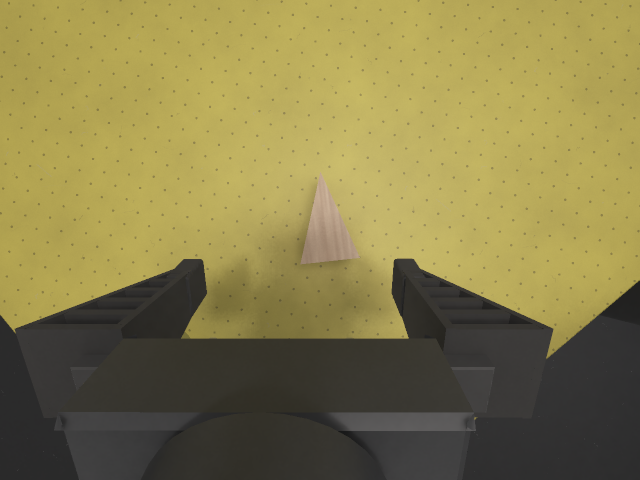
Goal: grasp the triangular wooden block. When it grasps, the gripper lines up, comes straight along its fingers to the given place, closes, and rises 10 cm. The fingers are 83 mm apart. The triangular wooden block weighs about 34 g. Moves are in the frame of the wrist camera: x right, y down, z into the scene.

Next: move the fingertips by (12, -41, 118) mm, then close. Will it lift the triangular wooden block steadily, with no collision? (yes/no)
yes

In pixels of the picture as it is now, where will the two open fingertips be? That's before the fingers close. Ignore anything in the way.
(269, 208) and (376, 208)

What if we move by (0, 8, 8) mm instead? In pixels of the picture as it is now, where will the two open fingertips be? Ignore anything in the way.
(211, 291) and (388, 291)

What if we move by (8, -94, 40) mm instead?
(243, 100) and (392, 100)

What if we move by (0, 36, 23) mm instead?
(220, 342) and (383, 342)

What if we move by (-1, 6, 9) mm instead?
(209, 287) and (386, 287)
